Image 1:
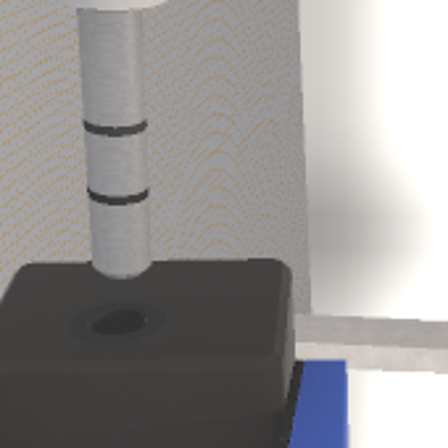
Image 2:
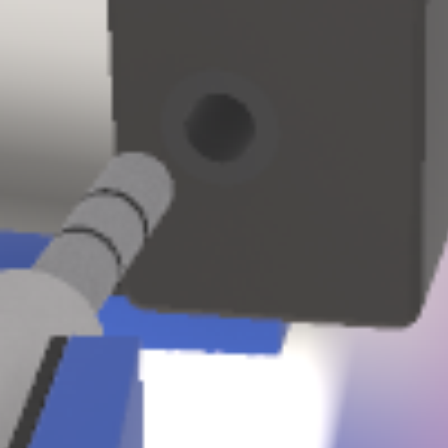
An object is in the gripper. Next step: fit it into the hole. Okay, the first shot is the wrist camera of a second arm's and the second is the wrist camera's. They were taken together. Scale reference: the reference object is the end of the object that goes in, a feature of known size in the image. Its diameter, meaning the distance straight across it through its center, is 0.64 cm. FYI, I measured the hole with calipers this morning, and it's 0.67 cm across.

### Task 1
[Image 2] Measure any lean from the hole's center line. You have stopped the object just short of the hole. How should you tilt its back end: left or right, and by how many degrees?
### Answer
Right, 1.8°

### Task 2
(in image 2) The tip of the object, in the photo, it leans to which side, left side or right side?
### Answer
right

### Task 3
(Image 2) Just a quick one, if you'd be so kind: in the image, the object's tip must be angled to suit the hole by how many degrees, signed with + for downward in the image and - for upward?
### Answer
+3.8°

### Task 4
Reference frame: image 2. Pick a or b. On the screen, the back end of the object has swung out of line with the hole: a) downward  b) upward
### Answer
a

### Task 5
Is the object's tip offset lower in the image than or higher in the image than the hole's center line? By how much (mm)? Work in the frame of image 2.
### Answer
lower, 2 mm

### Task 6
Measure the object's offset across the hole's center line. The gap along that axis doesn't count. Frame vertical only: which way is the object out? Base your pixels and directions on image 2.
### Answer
Toward the bottom
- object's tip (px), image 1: (122, 270)
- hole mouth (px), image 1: (118, 322)
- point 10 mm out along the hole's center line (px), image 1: (108, 242)
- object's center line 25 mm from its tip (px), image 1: (111, 44)
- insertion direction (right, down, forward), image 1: [0.00, 0.87, 0.48]
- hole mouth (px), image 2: (220, 128)
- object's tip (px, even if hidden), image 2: (141, 180)
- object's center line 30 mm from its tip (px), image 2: (31, 337)
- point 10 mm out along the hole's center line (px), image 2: (194, 165)
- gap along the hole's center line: 9 mm
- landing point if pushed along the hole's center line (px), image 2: (166, 147)
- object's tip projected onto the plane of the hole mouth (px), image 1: (130, 342)

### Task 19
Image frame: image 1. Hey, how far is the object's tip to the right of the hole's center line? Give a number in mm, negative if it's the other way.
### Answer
+1

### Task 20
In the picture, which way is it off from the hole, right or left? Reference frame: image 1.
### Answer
right
